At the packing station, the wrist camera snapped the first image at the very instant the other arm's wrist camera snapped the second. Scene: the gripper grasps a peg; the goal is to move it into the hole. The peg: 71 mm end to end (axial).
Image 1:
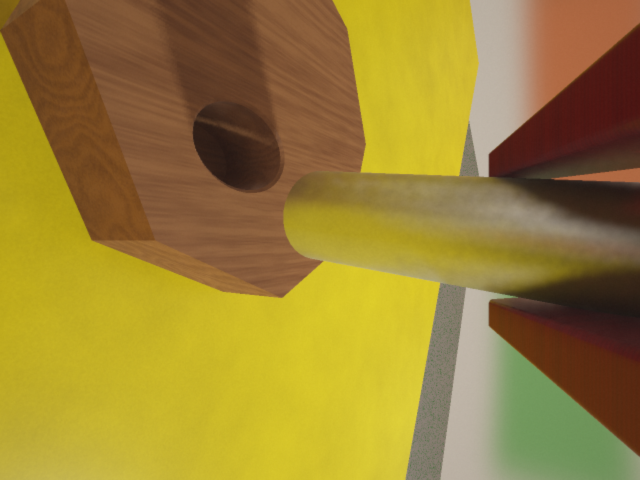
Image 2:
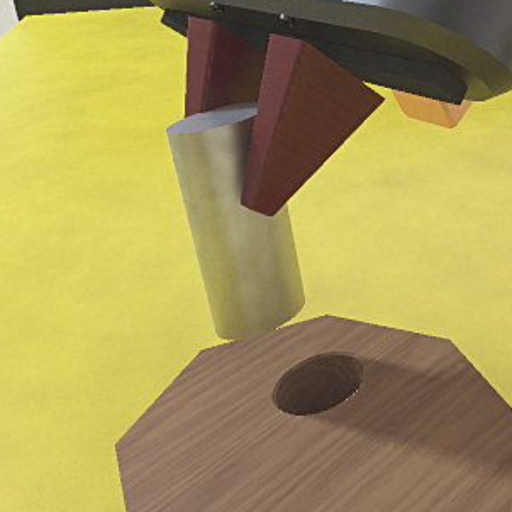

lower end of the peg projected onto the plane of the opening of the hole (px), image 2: (268, 365)
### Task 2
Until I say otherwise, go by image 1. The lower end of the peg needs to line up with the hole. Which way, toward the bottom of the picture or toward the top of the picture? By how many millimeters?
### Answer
up, 21.6 mm
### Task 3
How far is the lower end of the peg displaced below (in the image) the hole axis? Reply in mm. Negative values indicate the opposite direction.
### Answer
21.6
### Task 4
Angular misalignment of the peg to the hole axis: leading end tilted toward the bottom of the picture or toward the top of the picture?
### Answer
up
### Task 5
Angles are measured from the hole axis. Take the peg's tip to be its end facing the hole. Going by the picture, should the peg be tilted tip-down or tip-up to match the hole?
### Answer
tip-down
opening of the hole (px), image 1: (245, 147)
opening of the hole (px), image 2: (320, 381)
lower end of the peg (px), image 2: (261, 314)
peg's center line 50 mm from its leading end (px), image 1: (527, 238)
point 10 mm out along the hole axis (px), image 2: (318, 359)
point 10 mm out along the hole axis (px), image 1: (271, 142)
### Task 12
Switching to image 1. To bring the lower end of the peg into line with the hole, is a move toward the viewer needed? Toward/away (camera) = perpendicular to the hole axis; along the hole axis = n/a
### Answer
yes
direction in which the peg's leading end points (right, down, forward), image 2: [0.14, 0.91, 0.38]
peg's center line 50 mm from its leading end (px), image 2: (232, 180)
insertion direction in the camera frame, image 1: [-0.85, 0.00, 0.53]
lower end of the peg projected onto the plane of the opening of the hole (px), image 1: (260, 218)
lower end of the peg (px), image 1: (322, 215)
